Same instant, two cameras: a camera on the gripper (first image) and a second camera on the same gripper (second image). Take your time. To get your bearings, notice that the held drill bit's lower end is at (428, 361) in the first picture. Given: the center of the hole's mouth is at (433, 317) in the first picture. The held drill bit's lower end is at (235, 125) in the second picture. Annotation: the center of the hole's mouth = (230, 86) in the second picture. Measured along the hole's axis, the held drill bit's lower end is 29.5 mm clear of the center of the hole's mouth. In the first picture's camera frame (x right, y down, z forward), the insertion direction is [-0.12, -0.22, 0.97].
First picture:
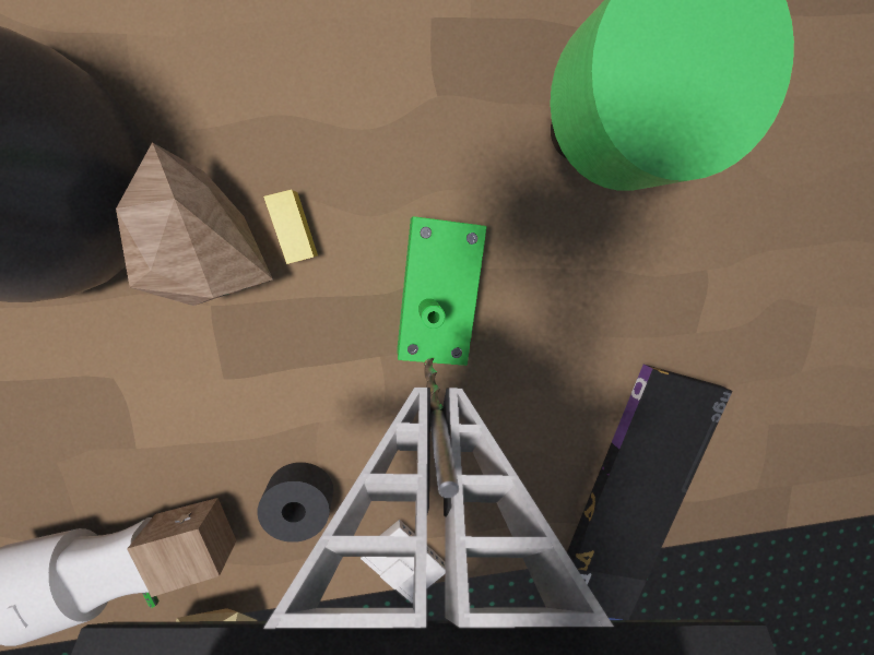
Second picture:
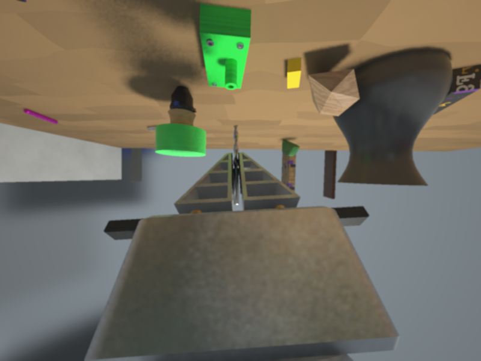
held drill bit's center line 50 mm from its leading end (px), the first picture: (447, 479)
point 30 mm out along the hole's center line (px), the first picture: (445, 337)
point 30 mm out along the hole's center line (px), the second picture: (229, 129)
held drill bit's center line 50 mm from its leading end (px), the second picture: (236, 199)
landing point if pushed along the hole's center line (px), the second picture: (236, 81)
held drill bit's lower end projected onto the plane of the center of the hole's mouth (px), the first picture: (420, 336)

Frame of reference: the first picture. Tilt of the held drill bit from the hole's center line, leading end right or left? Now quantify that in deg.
right, 2°

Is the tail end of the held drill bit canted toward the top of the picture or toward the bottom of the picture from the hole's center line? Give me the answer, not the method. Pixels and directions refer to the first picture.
down

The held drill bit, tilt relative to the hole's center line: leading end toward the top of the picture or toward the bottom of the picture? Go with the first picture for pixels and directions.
up

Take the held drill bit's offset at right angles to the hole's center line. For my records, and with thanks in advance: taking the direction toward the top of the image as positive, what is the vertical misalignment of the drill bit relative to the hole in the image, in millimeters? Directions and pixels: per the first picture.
-7 mm

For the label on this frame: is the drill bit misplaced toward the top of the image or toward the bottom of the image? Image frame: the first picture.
Bottom

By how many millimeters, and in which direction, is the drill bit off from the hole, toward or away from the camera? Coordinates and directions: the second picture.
7 mm toward the camera

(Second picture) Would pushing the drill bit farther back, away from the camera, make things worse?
No
